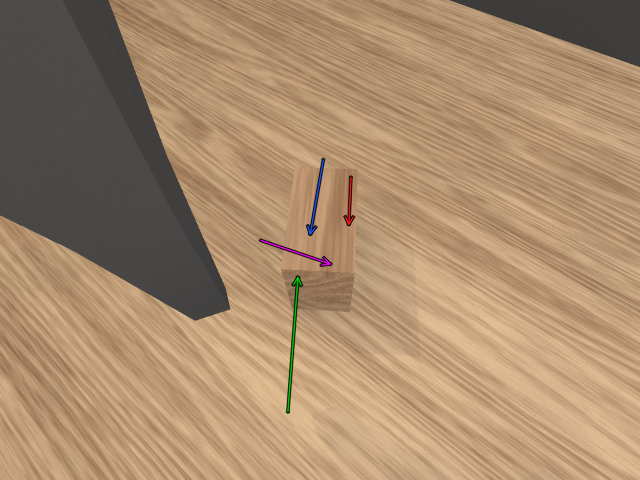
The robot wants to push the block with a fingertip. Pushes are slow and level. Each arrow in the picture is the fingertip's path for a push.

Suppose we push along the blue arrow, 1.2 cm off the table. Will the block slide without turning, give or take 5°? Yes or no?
No
